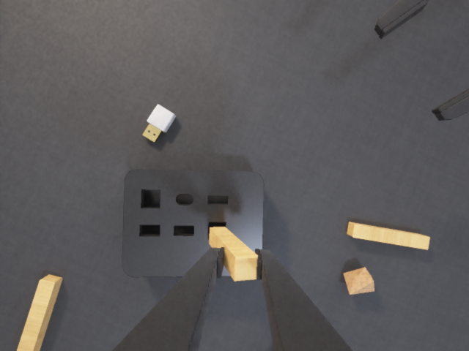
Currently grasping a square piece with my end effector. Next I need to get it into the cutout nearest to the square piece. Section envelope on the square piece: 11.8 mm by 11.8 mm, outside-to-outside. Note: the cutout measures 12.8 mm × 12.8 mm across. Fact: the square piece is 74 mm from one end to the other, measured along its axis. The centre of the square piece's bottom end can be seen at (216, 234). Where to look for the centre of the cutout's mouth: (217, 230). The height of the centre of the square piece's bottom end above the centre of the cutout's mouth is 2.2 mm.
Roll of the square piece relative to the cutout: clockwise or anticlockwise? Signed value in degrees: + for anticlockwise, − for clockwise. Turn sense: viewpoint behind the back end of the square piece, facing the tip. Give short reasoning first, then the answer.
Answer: Across its tip, its midline runs from (210, 234) to (223, 234)
Matched to the cutout, that would run from (210, 235) to (223, 234)
So it's rolled about 1° clockwise
So: -1

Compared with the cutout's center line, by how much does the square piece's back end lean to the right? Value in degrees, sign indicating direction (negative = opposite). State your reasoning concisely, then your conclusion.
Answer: Tip at (216, 234)
50 mm back along its center line: (234, 254)
If it were straight, that would be at (217, 254)
The difference has a component of 17.1 px to the right
At about 1.74 px/mm, that's 17.1 / 1.74 = 9.8 mm
Its back end leans asin(9.8 / 50) = 11° that way, so its tip points to the left
So: 11

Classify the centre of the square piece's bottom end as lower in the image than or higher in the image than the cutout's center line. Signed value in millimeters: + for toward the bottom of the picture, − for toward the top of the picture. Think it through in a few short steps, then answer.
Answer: Tip at (216, 234), cutout at (217, 230)
Gap along the axis ≈ 2.2 mm
Pushed straight in, it lands at (216, 234)
Its miss has a component of 3.2 px toward the bottom of the picture
Scale that way ≈ 1.31 px/mm
Offset = 3.2 / 1.31 = 2.4 mm
So: 2.4

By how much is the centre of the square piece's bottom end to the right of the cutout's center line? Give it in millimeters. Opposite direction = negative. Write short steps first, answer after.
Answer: Tip at (216, 234), cutout at (217, 230)
Gap along the axis ≈ 2.2 mm
Pushed straight in, it lands at (216, 234)
Its miss has a component of 0.2 px to the left
Scale that way ≈ 1.31 px/mm
Offset = 0.2 / 1.31 = 0.2 mm
So: -0.2

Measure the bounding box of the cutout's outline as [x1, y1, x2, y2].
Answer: [208, 222, 225, 239]

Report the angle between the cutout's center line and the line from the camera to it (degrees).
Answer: 12 degrees

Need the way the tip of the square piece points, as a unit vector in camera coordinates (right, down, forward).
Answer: [-0.28, 0.00, 0.96]
